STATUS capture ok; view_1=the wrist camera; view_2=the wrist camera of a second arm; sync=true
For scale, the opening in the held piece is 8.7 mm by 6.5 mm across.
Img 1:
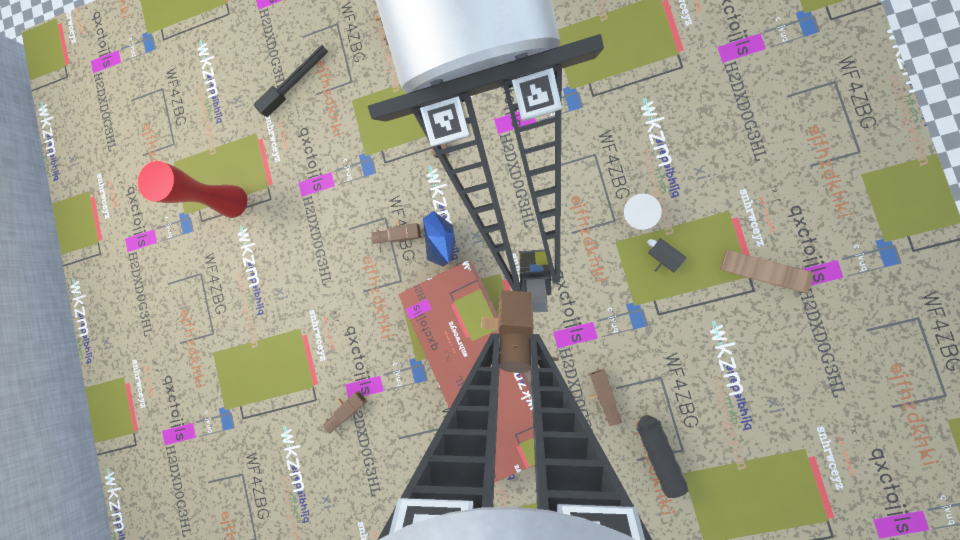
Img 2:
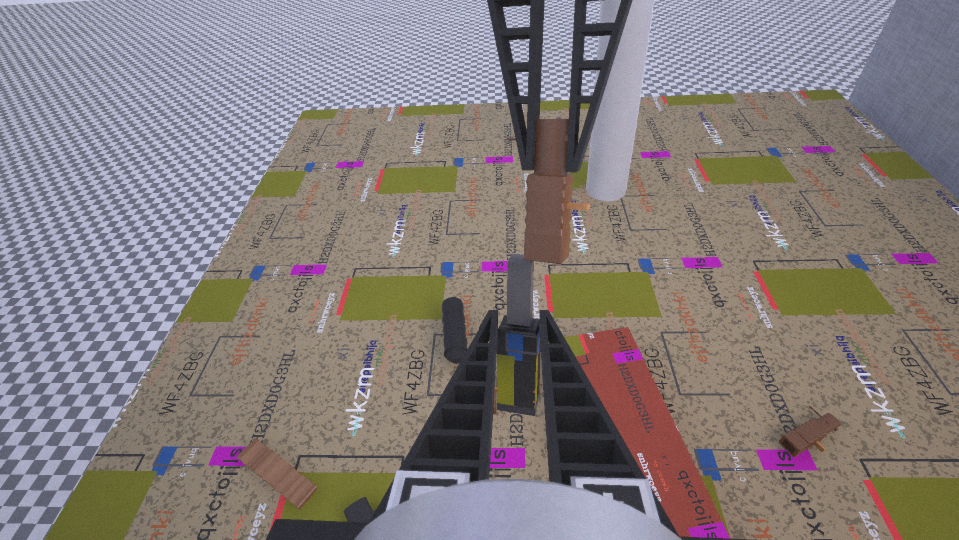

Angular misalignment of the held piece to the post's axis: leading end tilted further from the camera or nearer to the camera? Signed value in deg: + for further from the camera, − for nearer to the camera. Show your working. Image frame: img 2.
If it were straight, the held piece would be seen about 68° from end-on
It's seen about 74° from end-on
Its tail end leans 74 - 68 = 6° further from the camera, so its leading end points nearer to the camera
Final answer: -6
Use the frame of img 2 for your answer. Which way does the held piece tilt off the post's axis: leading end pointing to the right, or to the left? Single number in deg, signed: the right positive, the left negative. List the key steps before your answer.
Leading end at (547,258)
30 mm back along its center line: (551,166)
If it were straight, that would be at (550,168)
The difference has a component of 1.2 px to the right
At about 3.22 px/mm, that's 1.2 / 3.22 = 0.4 mm
Its tail end leans asin(0.4 / 30) = 1° that way, so its leading end points to the left
Final answer: -1
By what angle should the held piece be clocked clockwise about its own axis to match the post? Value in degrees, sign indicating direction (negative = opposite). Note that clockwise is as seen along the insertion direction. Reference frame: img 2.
-8
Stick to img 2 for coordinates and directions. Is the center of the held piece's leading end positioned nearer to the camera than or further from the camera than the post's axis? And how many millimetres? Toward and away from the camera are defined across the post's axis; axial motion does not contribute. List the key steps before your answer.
Img 2: leading end at (547,258), post at (521,256)
Img 1: leading end at (514,302), post at (537,306)
Let g be the gap along the axis, d the offset away from img 2's camera, and s the offset to the right in img 2
s ≈ 8.6 mm
In img 2 it looks -0.5 mm out along the axis: 0.93 g + 0.36 d - 0.01 s = -0.5
In img 1 it looks -2.5 mm out along the axis: 0.39 g + 0.91 d + 0.11 s = -2.5
Solving: g = 1.2 mm, d = -4.3 mm
Final answer: nearer, 4.3 mm
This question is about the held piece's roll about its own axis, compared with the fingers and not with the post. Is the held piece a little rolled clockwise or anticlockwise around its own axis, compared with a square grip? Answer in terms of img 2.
clockwise
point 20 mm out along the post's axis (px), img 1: (539,327)
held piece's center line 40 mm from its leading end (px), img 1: (514,358)
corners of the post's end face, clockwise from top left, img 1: (530,302), (544,302), (545,310), (530,311)
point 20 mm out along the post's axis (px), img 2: (522,199)
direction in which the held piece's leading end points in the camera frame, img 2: [0.00, 0.96, 0.28]
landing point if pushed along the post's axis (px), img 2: (546,261)
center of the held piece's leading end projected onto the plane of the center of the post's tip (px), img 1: (514,301)
